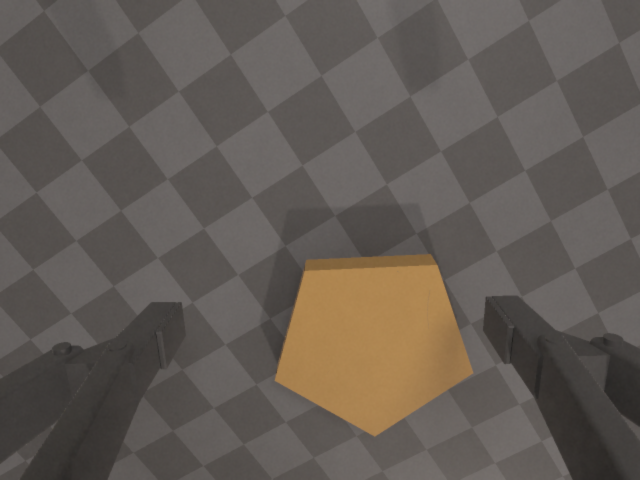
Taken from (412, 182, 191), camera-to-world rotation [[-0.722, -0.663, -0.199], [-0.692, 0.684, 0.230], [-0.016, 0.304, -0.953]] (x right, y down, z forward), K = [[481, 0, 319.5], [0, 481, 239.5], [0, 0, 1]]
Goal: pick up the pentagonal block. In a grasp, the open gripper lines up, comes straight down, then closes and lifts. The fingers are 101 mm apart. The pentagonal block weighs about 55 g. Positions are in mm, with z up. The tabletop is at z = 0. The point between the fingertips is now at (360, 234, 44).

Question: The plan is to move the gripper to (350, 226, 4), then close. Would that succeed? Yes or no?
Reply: Yes

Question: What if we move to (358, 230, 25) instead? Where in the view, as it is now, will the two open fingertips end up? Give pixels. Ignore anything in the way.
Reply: (210, 292) and (479, 287)

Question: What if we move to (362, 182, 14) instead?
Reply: (290, 189) and (563, 182)
